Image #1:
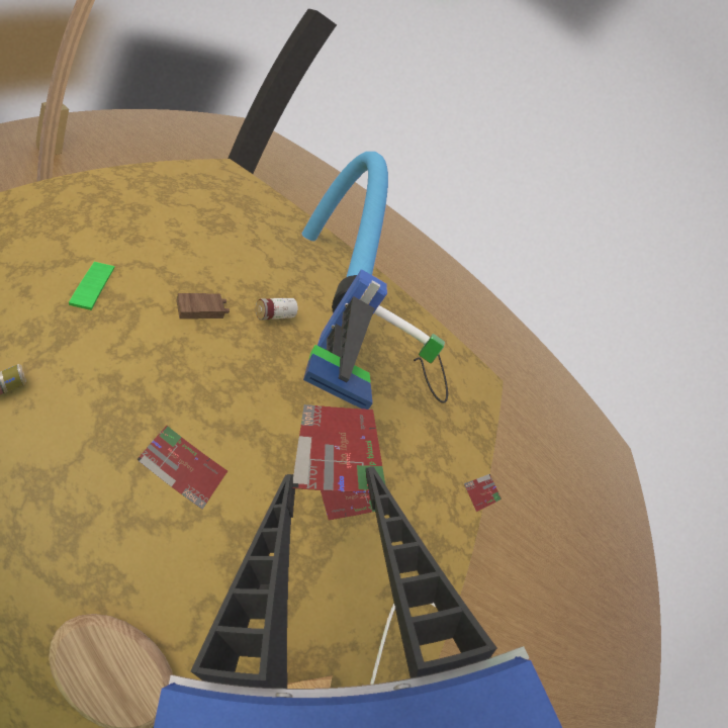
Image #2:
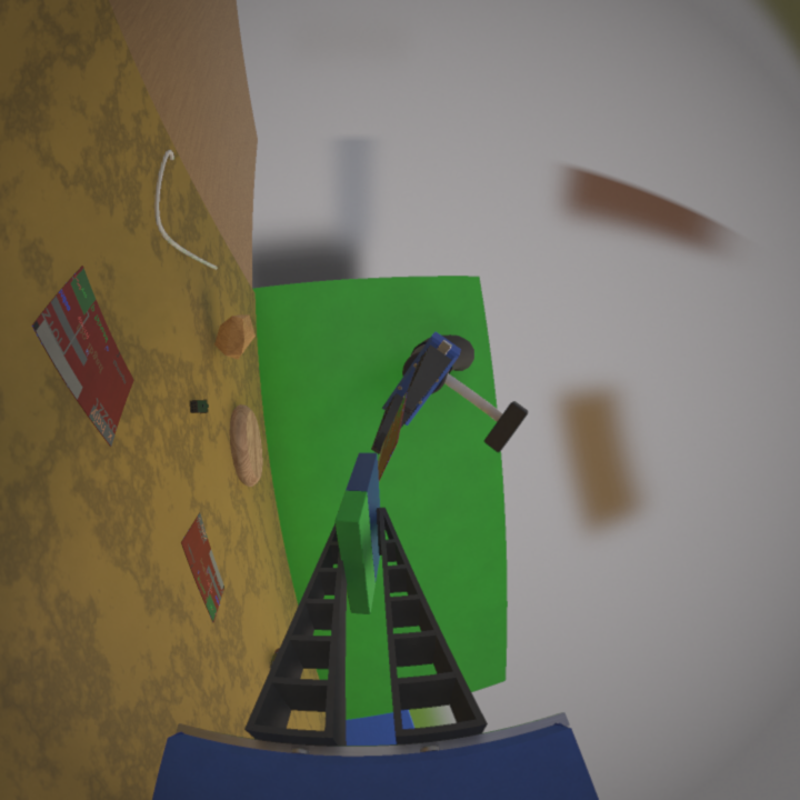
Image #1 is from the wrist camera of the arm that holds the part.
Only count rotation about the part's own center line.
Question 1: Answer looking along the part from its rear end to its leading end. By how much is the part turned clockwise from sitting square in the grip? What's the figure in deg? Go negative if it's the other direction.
10
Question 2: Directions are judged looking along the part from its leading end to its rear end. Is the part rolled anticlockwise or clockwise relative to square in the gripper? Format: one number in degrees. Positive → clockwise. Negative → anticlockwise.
-10
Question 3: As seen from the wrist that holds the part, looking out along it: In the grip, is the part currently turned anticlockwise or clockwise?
Clockwise
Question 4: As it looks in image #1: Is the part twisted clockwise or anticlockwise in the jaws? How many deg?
Clockwise, 10°
